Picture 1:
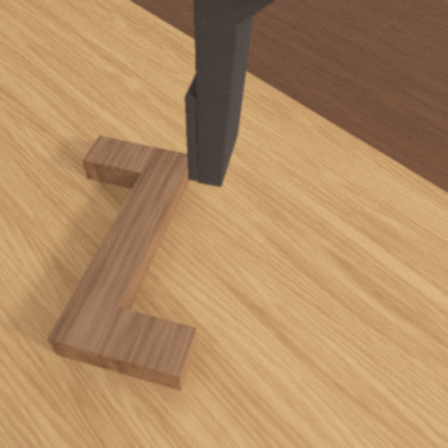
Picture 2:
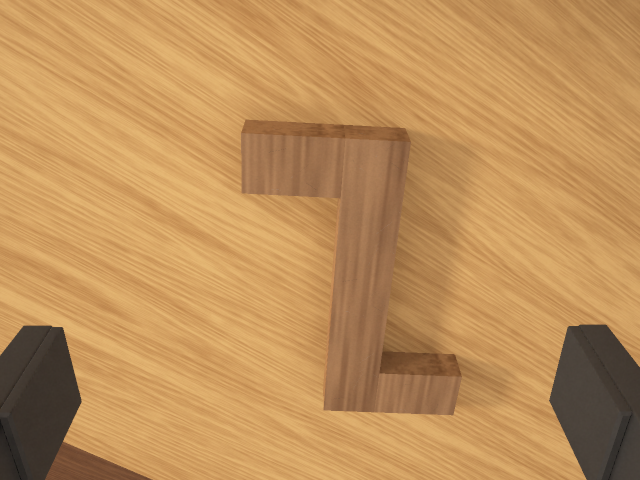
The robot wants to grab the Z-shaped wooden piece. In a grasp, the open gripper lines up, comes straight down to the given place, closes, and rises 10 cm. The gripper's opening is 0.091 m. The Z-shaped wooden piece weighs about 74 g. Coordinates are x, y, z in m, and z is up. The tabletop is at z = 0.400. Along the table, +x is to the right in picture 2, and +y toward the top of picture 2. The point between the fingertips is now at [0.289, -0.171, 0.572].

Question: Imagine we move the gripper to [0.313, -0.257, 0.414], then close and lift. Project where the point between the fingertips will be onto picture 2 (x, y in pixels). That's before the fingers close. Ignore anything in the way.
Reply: [366, 283]

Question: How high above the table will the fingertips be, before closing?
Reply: 0.014 m

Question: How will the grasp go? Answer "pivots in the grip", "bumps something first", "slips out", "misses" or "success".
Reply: success

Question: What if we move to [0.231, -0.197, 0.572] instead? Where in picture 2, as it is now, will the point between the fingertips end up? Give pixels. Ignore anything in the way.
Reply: [37, 460]

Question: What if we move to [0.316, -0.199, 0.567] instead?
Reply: [438, 447]
